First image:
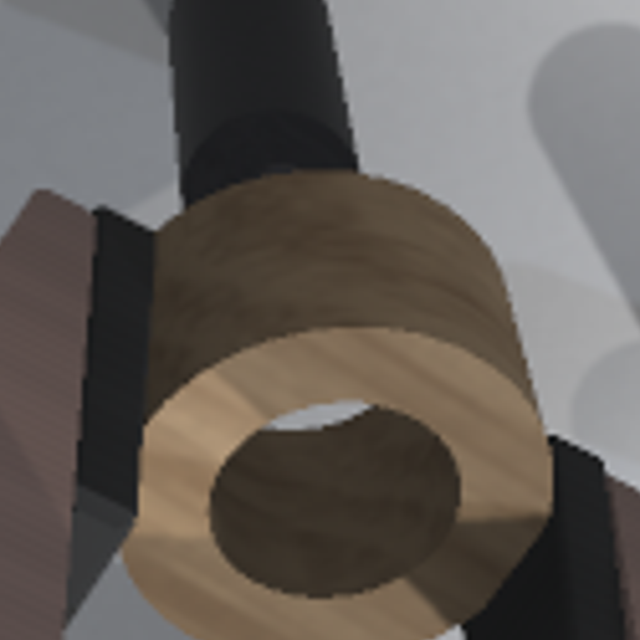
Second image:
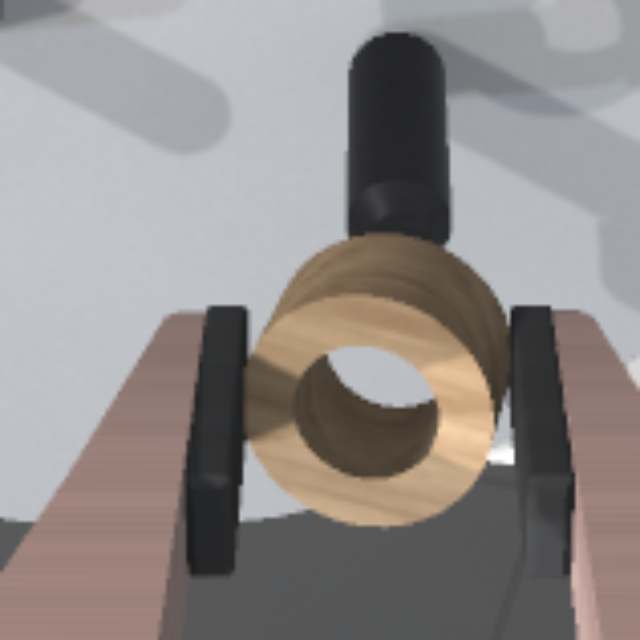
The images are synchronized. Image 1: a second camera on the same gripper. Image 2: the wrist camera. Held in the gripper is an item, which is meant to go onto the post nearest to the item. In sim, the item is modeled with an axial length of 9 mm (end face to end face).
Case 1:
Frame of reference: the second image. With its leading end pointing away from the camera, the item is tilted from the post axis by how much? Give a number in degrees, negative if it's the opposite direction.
11
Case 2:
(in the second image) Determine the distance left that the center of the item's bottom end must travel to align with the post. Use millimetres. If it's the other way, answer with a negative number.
-0.5
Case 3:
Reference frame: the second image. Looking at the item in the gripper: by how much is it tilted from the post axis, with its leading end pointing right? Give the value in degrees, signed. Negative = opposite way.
10
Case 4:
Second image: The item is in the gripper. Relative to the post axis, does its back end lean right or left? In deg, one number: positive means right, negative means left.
-10
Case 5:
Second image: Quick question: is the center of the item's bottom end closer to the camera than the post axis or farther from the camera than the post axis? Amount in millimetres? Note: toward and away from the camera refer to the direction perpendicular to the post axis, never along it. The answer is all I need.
0.0 mm
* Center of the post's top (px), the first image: (274, 210)
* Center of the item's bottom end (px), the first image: (302, 335)
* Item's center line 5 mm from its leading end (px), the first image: (320, 427)
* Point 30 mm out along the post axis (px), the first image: (325, 580)
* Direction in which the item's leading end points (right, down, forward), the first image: [-0.12, -0.55, 0.83]
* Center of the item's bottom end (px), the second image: (393, 344)
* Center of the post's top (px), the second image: (399, 238)
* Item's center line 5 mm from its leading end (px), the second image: (378, 381)
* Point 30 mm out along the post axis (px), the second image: (404, 559)
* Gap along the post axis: 11.2 mm
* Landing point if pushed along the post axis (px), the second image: (392, 238)
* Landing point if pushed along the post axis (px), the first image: (285, 215)
